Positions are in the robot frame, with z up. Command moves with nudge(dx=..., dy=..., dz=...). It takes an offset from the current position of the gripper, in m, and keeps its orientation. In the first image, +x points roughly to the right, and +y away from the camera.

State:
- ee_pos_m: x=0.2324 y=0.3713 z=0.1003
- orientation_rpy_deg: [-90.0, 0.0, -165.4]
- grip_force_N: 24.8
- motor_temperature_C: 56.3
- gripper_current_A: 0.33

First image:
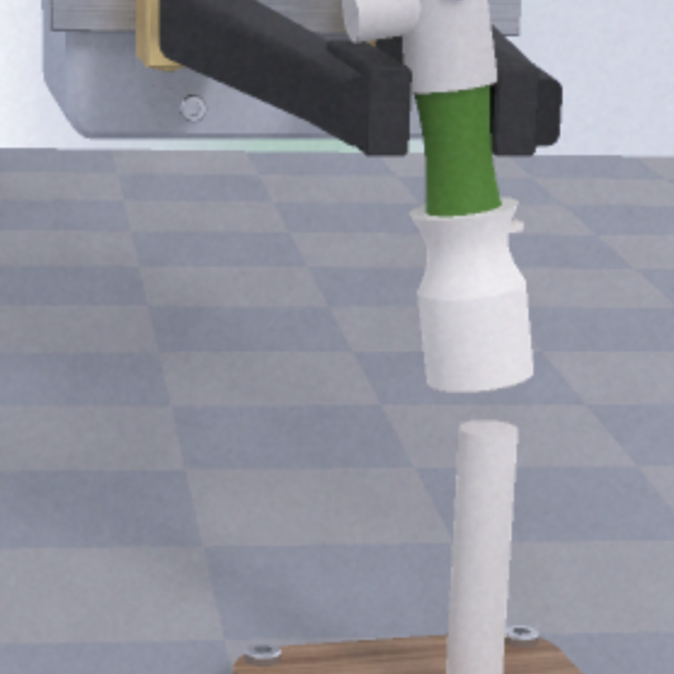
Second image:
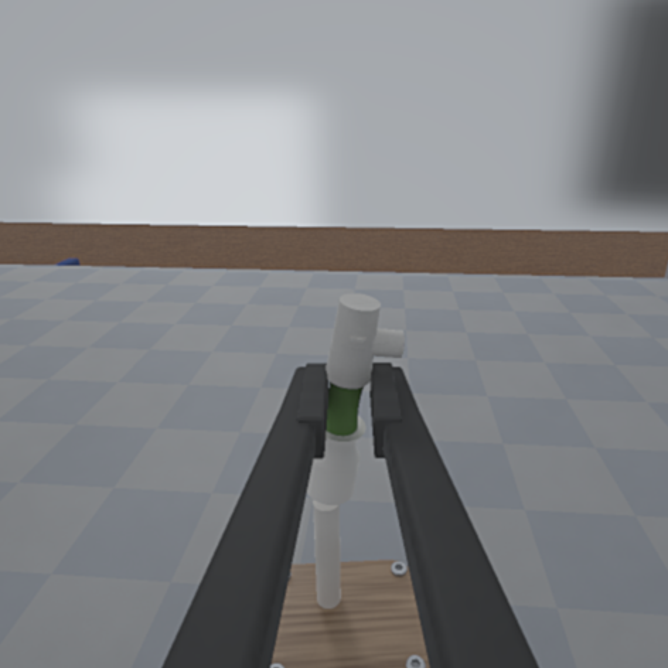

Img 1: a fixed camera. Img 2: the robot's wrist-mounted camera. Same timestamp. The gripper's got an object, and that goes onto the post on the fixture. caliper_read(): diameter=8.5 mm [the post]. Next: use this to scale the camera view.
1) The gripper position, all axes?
x=0.2324 y=0.3713 z=0.1003
